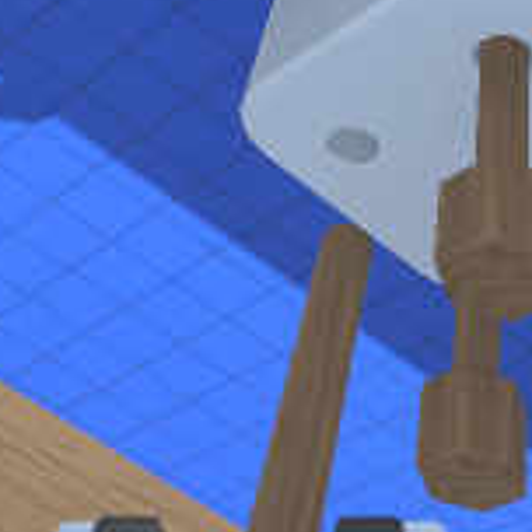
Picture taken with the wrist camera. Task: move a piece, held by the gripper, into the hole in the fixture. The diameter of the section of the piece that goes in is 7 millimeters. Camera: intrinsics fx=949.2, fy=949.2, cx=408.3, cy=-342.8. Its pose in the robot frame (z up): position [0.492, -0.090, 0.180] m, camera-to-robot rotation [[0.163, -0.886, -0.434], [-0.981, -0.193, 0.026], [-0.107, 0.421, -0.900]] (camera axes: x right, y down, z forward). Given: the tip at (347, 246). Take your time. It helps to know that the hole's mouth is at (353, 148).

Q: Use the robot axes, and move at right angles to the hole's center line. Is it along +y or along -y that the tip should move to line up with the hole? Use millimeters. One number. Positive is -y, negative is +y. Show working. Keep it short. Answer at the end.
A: Move right ≈ -1.6 mm, along [0.02, -1.00, 0.00]
Move to the far side ≈ 9.2 mm, along [-1.00, -0.02, 0.00]
y: -1.6 × -1.0 + 9.2 × -0.02 = 1.4 mm
So: -1.4

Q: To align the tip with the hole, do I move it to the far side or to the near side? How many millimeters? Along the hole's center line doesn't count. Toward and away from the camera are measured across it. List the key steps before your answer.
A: Tip at (347, 246), hole at (353, 148)
Gap along the axis ≈ 21.5 mm
Pushed straight in, it lands at (370, 110)
Its miss has a component of 40.3 px to the near side
Scale that way ≈ 4.37 px/mm
Offset = 40.3 / 4.37 = 9.2 mm
So: Far side, 9.2 mm

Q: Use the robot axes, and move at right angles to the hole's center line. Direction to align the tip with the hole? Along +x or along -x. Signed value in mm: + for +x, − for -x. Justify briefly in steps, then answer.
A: Move right ≈ -1.6 mm, along [0.02, -1.00, 0.00]
Move to the far side ≈ 9.2 mm, along [-1.00, -0.02, 0.00]
x: -1.6 × 0.02 + 9.2 × -1.0 = -9.2 mm
So: -9.2

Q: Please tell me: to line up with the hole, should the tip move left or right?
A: Left

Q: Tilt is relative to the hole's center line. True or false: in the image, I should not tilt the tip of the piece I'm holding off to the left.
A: False

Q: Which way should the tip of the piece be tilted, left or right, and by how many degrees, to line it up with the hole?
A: Left, 2 degrees

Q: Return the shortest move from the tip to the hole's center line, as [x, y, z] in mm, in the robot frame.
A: [-9.3, 1.4, 0.0]

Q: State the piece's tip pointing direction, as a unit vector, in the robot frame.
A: [-0.27, -0.05, -0.96]

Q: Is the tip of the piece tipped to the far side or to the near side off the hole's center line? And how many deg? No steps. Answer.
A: Far side, 16°

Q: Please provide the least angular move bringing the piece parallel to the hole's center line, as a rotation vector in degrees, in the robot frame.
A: [3, -16, 0]

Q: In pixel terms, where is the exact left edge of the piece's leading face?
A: (321, 240)

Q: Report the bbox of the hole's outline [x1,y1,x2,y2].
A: [327, 129, 379, 166]

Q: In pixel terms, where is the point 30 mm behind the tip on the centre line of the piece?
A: (297, 469)

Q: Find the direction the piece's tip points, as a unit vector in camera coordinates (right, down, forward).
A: [0.11, -0.16, 0.98]

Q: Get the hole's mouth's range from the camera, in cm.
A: 17.0 cm

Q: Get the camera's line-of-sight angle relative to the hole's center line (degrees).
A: 53°

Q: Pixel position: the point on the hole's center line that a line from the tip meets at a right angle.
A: (328, 285)

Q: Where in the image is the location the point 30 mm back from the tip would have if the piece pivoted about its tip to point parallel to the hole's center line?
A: (300, 524)
